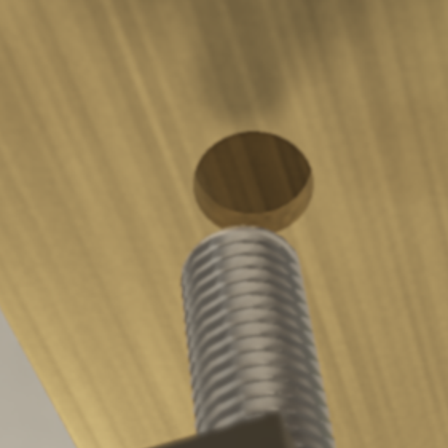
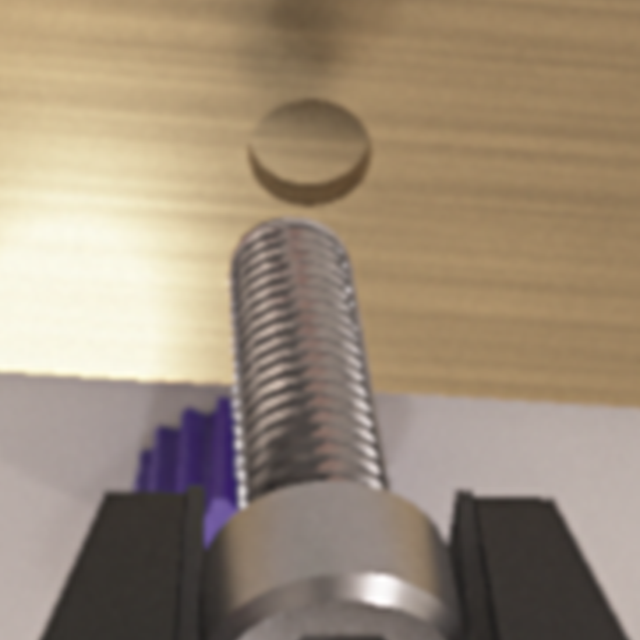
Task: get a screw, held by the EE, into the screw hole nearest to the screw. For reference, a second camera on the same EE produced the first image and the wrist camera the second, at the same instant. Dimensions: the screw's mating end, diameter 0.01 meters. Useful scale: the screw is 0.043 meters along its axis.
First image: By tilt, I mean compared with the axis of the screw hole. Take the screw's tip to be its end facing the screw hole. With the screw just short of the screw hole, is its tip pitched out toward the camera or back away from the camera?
Out toward the camera
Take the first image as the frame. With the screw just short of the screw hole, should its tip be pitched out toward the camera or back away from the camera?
Back away from the camera
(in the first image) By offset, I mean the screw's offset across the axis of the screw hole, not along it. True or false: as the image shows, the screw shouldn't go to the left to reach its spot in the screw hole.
True
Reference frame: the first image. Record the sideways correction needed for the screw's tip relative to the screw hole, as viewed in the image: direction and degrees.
Right, 5.1°
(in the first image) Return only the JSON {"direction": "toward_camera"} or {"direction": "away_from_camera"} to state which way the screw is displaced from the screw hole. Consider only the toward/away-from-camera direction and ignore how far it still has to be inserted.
{"direction": "toward_camera"}
